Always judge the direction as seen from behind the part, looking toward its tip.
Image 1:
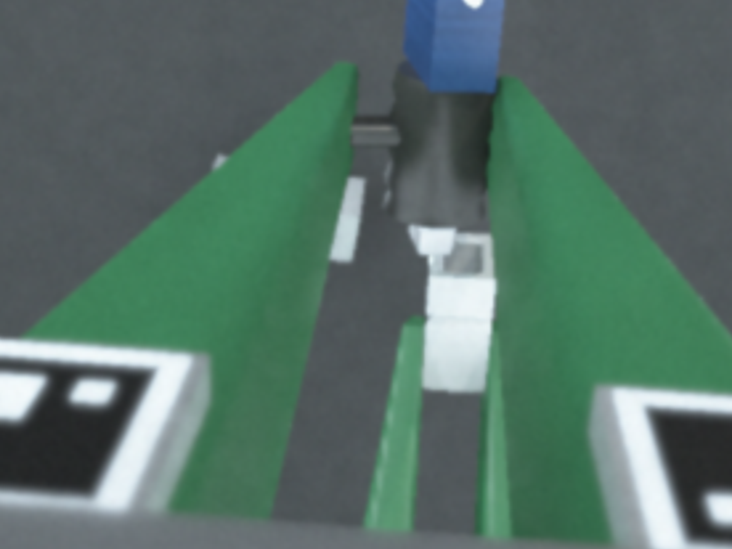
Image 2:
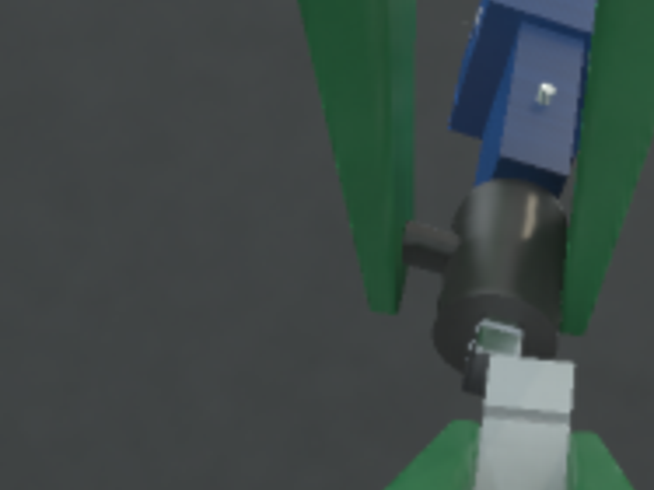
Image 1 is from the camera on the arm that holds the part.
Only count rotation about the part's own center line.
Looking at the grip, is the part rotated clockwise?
No
